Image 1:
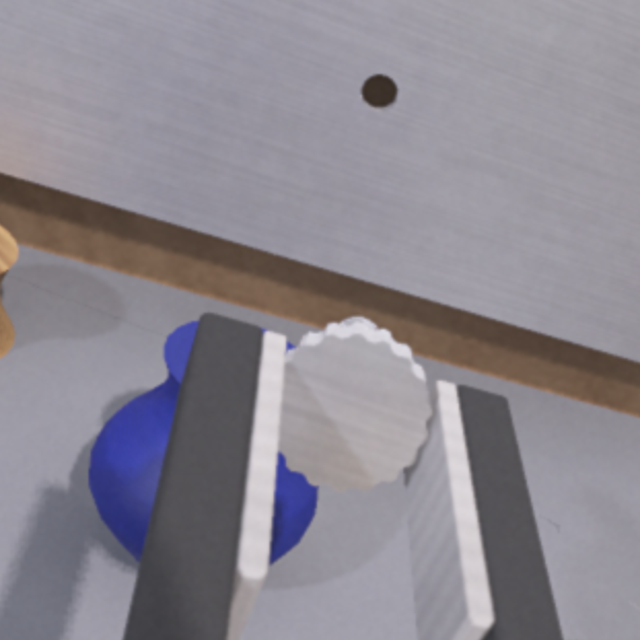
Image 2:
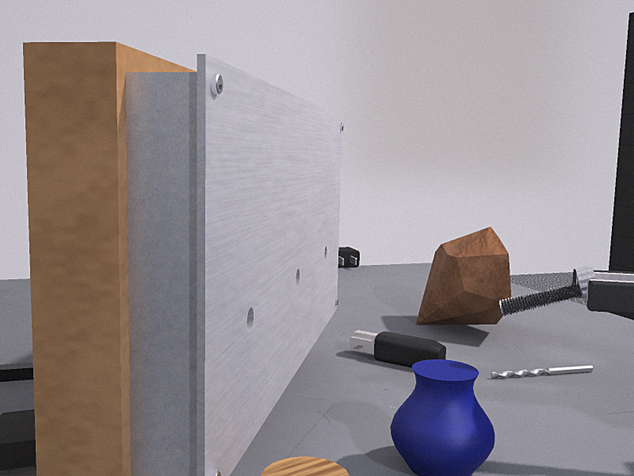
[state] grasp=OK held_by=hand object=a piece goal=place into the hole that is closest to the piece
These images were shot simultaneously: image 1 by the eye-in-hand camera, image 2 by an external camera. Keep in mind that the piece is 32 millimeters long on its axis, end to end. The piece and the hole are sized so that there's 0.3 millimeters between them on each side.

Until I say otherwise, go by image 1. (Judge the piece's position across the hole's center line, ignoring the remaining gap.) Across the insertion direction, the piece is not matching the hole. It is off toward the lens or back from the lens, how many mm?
Back from the lens, 4.4 mm.

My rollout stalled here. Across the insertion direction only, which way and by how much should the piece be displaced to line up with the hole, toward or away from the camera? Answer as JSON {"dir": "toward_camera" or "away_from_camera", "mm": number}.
{"dir": "toward_camera", "mm": 4.4}

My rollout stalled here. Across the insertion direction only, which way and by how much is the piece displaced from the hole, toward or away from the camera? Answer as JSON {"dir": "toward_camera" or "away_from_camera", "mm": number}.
{"dir": "away_from_camera", "mm": 4.4}

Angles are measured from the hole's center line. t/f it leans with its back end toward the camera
true

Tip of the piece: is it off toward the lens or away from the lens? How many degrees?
Away from the lens, 21°

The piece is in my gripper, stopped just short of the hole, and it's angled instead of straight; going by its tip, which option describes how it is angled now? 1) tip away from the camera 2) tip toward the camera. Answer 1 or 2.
1

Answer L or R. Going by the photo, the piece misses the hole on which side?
L

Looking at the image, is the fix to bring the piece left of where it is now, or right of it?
The fix is to bring it right.

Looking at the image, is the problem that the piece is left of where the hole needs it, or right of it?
It's left of it.
